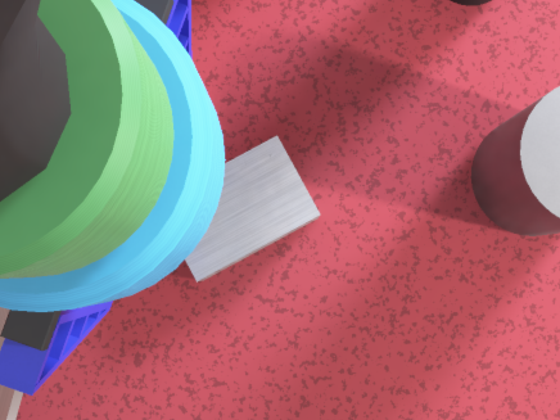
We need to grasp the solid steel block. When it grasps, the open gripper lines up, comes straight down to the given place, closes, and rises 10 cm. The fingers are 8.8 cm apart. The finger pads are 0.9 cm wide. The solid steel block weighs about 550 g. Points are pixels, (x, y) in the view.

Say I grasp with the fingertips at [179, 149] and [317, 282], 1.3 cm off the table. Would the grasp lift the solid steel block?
Yes.
